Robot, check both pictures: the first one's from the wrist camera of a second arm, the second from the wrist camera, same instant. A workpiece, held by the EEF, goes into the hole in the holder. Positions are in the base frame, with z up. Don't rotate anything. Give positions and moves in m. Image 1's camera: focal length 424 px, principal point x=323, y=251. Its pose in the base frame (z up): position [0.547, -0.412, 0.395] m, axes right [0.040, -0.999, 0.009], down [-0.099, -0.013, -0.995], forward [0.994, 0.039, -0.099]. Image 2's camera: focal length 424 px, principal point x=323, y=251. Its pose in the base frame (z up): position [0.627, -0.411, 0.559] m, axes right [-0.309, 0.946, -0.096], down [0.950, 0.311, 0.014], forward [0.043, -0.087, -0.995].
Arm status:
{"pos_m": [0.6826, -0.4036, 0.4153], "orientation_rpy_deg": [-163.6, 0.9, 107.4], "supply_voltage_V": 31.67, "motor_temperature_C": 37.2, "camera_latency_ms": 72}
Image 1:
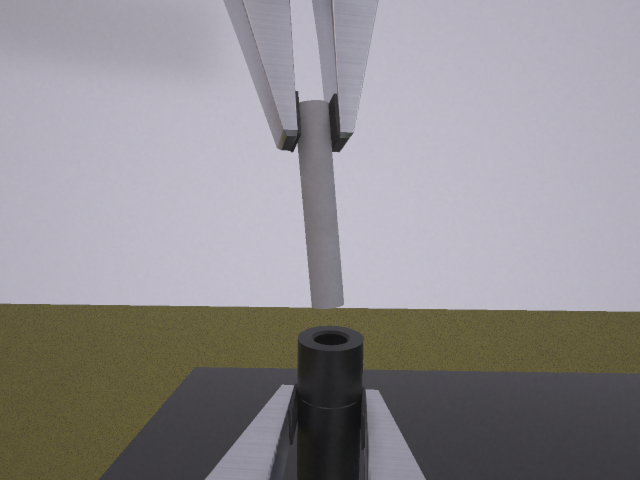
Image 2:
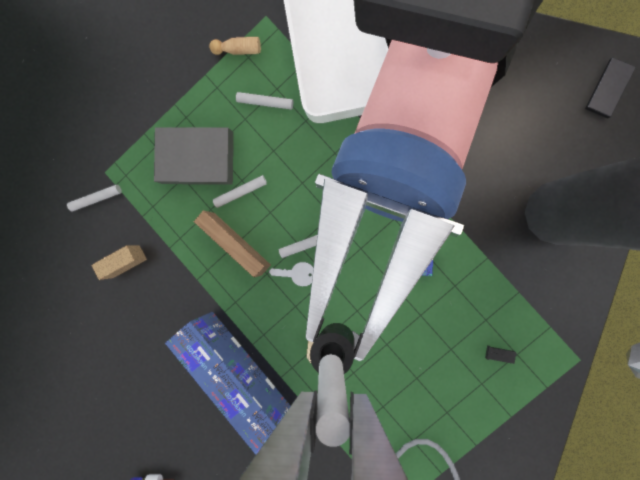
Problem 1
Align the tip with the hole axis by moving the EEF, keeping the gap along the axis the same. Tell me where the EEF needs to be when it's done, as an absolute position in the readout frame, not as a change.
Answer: [0.6796, -0.4048, 0.4150]
